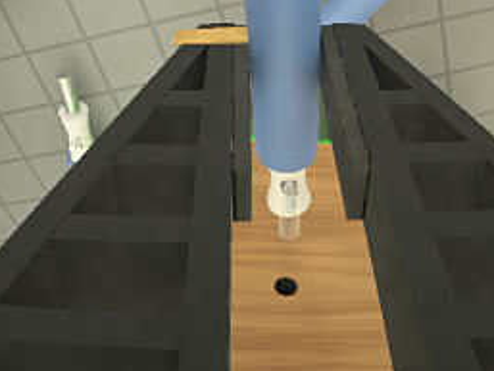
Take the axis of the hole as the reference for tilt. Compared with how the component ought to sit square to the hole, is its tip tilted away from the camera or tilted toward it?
Away from the camera

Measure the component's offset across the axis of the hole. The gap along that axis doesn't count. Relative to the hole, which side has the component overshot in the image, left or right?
Left

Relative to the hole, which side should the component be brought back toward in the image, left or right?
Right

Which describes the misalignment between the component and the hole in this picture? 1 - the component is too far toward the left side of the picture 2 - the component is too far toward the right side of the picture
1

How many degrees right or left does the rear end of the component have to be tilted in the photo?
5.7° right.

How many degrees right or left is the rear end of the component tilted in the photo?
5.7° left.

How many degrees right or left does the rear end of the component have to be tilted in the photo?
5.7° right.

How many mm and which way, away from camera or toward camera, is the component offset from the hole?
7.4 mm away from the camera.

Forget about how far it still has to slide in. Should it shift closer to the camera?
Yes

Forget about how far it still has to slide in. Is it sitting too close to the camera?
No
